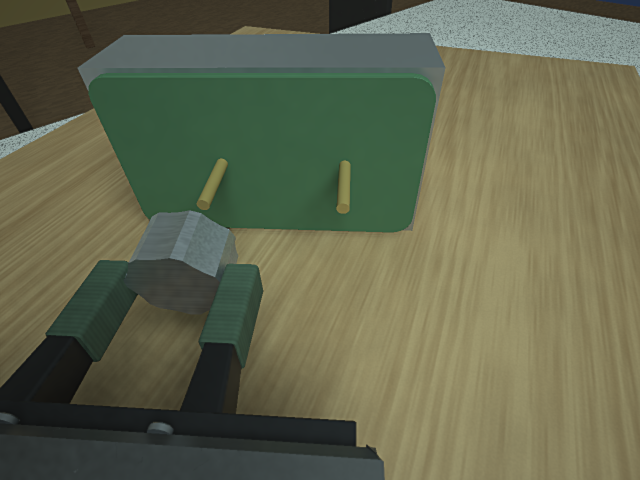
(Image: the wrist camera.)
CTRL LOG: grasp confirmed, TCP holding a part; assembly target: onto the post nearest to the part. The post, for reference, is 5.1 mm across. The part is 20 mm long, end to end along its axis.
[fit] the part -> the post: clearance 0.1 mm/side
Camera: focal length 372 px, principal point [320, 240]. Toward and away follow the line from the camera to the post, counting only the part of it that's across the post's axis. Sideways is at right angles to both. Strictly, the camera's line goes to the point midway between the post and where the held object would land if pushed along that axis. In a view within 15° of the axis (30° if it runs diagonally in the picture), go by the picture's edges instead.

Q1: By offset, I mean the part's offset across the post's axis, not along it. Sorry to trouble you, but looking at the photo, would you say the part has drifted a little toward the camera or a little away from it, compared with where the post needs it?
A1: toward

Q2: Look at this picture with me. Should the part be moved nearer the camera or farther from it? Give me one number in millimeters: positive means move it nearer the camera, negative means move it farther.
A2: -2.9 mm

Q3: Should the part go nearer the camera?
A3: No

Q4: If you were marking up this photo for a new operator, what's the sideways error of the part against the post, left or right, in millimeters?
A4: Right, 2.3 mm

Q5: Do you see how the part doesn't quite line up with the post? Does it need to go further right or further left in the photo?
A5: It needs to go further left.

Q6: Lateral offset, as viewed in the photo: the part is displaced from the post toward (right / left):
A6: Right

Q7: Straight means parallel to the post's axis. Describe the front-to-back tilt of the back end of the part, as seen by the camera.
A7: Leaning away from the camera

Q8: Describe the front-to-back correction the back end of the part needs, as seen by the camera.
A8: Leaning toward the camera

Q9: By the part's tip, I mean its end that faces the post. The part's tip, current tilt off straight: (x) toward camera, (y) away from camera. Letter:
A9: x

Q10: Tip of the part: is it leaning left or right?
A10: Left.
